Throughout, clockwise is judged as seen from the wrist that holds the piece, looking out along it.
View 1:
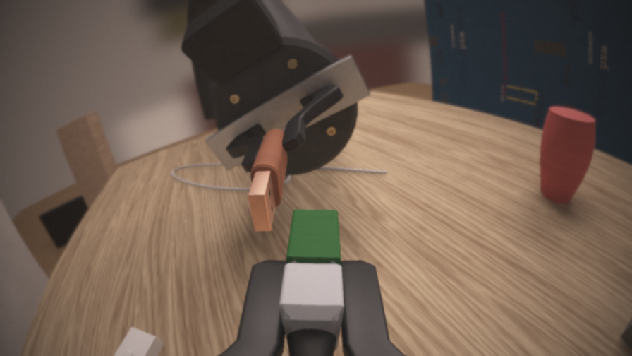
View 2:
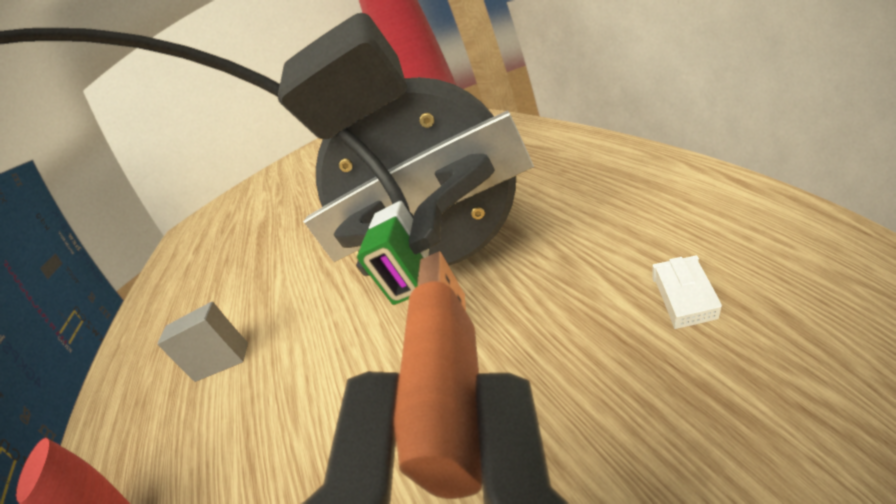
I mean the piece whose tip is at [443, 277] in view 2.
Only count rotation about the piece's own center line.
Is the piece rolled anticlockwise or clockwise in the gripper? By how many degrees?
26.8° anticlockwise
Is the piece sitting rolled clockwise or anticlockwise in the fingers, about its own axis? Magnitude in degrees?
26.8° anticlockwise
